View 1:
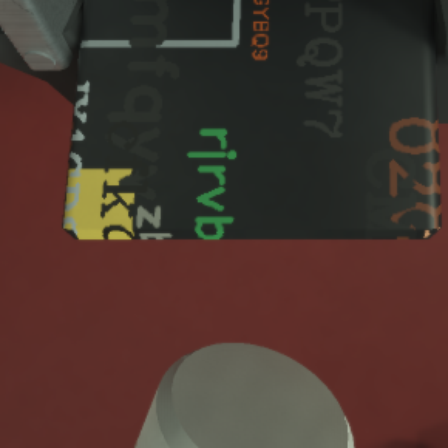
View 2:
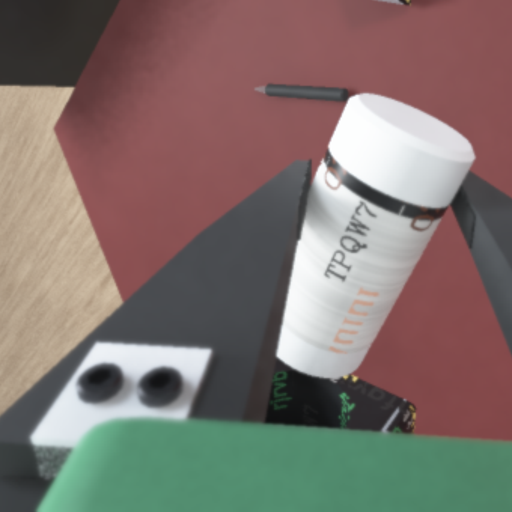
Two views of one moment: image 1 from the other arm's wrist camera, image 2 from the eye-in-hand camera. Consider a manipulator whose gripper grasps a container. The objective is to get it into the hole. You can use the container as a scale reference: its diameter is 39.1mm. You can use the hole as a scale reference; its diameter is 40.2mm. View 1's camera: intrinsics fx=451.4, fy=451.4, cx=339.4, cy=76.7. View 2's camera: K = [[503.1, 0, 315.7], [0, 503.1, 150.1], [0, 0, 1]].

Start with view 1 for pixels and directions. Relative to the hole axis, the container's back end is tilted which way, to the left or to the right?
Left
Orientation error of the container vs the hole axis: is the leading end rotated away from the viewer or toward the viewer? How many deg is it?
9 deg toward
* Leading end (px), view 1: (262, 401)
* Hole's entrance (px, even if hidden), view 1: (298, 219)
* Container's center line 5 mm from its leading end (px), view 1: (253, 427)
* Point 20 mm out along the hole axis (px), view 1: (297, 323)
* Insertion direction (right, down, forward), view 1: [0.00, -0.99, 0.17]
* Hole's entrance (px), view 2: (295, 407)
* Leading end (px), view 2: (308, 334)
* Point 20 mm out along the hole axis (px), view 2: (295, 359)
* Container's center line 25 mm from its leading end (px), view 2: (337, 276)
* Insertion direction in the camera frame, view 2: [-0.02, 0.97, 0.24]
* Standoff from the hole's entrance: 33.4 mm
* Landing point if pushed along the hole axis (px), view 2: (306, 416)
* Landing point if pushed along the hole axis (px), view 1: (267, 220)
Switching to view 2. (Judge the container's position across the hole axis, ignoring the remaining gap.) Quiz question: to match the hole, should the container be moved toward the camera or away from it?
Away from it
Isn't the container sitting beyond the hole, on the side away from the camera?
No
